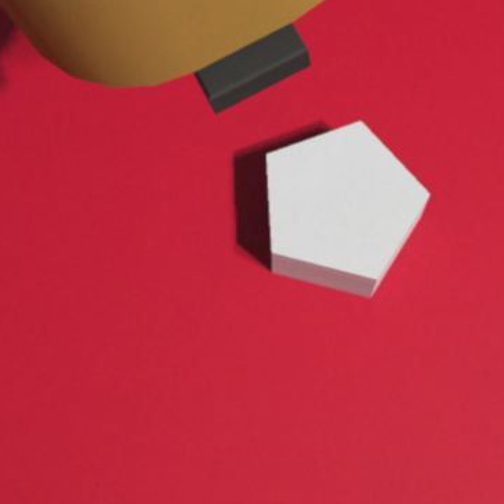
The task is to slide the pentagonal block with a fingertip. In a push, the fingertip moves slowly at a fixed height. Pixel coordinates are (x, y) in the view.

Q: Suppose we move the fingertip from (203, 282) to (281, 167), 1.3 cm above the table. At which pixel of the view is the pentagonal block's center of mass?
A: (339, 210)

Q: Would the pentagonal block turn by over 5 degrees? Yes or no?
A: Yes
